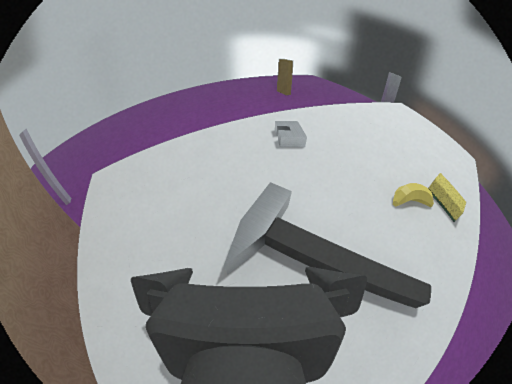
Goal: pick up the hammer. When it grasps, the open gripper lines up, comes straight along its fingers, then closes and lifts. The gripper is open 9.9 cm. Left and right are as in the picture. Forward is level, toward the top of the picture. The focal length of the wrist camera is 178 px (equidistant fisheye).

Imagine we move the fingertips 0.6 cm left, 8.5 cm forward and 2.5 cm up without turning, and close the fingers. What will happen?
The fingers miss it, and close on air.

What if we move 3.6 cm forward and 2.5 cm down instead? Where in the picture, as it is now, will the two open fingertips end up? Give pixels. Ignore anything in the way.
(204, 246) and (295, 245)

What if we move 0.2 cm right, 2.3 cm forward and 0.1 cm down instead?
(199, 248) and (303, 246)
